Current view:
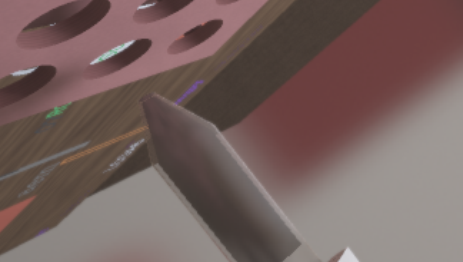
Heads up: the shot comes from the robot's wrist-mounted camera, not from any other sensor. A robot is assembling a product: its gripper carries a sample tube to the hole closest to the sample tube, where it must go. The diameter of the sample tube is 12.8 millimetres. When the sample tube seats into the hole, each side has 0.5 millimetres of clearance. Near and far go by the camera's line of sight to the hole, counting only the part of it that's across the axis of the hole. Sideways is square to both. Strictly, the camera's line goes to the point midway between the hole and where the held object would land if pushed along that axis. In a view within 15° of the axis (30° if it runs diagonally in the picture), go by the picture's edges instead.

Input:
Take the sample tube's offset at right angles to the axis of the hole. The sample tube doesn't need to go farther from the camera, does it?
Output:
Yes, it does.
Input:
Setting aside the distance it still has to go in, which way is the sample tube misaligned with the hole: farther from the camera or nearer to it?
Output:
Nearer
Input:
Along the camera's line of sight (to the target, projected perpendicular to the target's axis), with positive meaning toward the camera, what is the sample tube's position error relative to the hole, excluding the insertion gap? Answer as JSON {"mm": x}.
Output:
{"mm": 6}
